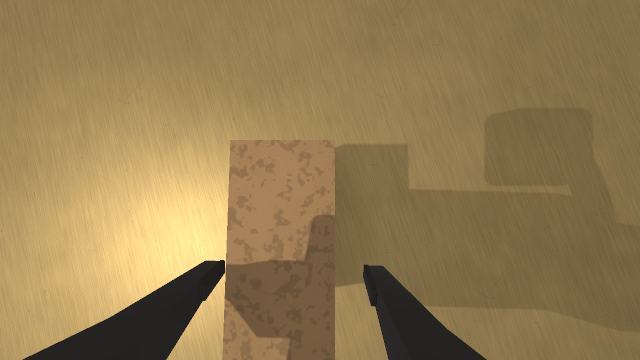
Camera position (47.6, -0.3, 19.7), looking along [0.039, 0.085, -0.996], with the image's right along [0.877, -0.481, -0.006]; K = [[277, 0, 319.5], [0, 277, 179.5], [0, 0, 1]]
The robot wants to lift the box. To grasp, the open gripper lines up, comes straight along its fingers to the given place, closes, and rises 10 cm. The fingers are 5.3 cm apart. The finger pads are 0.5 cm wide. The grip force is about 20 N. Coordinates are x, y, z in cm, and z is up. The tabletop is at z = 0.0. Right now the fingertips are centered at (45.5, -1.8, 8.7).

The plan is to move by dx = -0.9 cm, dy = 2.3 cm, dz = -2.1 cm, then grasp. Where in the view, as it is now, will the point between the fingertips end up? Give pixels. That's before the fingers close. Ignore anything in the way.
(258, 222)

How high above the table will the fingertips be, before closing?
6.6 cm

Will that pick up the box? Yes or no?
No
